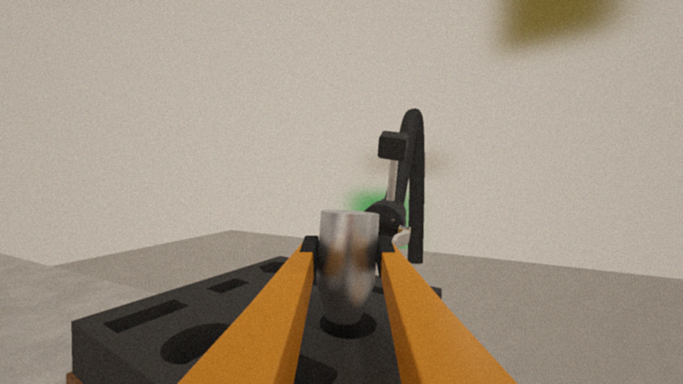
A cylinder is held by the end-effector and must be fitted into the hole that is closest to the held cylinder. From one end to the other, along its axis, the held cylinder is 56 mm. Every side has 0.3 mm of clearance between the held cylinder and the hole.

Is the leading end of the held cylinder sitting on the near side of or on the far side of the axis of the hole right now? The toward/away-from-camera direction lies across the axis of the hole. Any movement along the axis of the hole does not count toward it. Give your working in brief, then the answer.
Leading end at (342, 316), hole at (347, 322)
Gap along the axis ≈ 6.3 mm
Pushed straight in, it lands at (342, 327)
Its miss has a component of 5.0 px to the near side
Scale that way ≈ 0.94 px/mm
Offset = 5.0 / 0.94 = 5.3 mm
So: near side
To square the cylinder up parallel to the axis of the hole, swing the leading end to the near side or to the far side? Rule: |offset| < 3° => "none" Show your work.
If it were straight, the cylinder would be seen about 64° from end-on
It's seen about 66° from end-on
Its rear end leans 66 - 64 = 2° to the far side, so its leading end points to the near side
So: none
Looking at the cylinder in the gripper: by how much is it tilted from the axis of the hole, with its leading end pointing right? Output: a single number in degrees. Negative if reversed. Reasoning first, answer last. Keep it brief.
Leading end at (342, 316)
50 mm back along its center line: (349, 223)
If it were straight, that would be at (344, 223)
The difference has a component of 4.5 px right
At about 1.87 px/mm, that's 4.5 / 1.87 = 2.4 mm
Its rear end leans asin(2.4 / 50) = 3° that way, so its leading end points left
So: -3
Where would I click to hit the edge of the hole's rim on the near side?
(347, 339)
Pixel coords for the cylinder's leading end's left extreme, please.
(325, 314)
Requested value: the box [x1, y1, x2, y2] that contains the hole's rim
[319, 309, 376, 338]
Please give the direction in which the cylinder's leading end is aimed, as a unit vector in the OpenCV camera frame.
[-0.07, 1.00, -0.01]
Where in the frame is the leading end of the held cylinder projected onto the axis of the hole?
(348, 311)
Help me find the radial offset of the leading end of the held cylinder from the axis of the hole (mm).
6.1 mm
